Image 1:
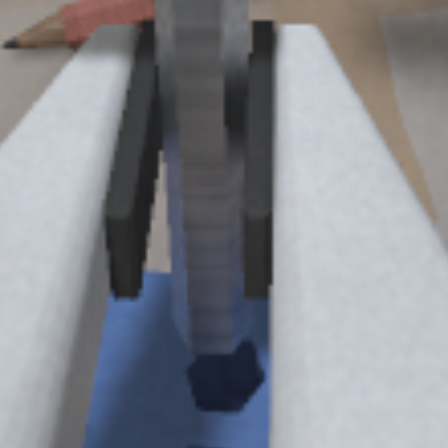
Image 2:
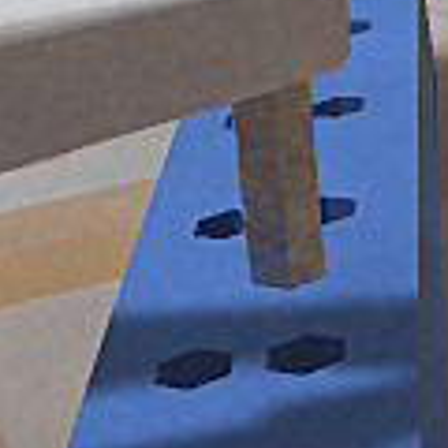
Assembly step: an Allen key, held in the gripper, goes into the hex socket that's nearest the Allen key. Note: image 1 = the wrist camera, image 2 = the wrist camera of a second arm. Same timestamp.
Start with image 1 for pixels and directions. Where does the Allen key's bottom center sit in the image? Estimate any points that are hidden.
(214, 325)
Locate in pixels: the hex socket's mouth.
(225, 374)
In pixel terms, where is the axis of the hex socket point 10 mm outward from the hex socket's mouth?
(211, 309)
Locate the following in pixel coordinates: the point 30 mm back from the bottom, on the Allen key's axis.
(203, 67)
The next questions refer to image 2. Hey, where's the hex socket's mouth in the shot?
(305, 354)
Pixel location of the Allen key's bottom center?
(287, 272)
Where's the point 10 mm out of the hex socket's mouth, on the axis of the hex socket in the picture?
(285, 250)
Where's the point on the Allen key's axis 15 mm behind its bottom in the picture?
(271, 111)
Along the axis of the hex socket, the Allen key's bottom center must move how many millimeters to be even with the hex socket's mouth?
8 mm
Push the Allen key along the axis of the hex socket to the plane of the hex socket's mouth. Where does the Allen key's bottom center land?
(303, 354)
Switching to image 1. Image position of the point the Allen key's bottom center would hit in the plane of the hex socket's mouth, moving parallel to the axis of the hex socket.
(225, 376)
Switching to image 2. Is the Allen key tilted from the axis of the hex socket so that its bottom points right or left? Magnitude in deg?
left, 4°
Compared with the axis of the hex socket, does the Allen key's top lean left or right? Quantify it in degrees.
right, 4°
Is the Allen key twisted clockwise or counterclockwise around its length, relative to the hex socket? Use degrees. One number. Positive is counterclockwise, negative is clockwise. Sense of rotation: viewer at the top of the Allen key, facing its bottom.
+9
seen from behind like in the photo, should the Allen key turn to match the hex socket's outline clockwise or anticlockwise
clockwise
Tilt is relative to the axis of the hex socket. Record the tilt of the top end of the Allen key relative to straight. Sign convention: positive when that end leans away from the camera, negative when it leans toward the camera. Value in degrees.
-6°
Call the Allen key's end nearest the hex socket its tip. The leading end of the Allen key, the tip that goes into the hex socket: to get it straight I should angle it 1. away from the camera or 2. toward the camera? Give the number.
2
